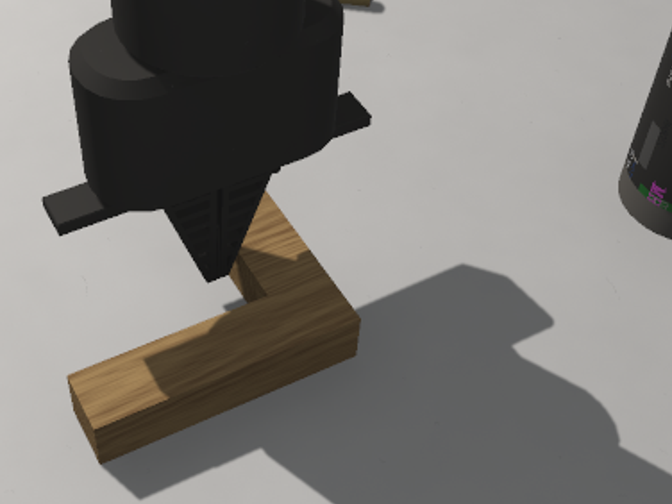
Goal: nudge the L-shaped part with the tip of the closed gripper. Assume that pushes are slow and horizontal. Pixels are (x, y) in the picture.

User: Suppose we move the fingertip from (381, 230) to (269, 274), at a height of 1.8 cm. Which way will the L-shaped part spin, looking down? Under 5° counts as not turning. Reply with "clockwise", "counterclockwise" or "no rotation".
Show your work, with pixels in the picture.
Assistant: In the picture, it goes mostly left.
The center of mass is at (229, 298). Projected to the push's height, it's at (229, 288).
The push's line passes through the center of mass.
Pushing left, through the center of mass, slides it with almost no turn.
Answer: no rotation
